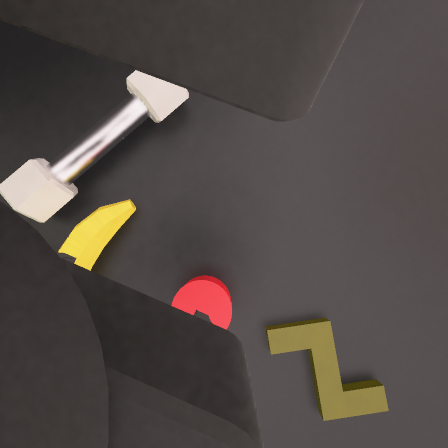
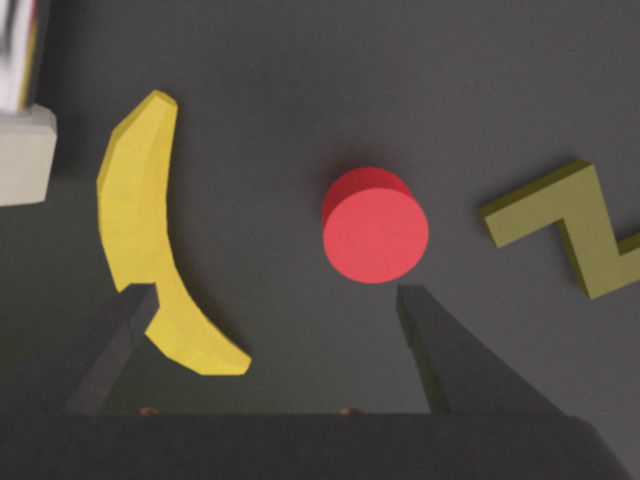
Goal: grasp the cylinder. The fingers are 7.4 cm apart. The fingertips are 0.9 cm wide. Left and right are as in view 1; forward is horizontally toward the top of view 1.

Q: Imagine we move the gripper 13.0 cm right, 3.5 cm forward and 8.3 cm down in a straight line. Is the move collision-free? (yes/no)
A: yes
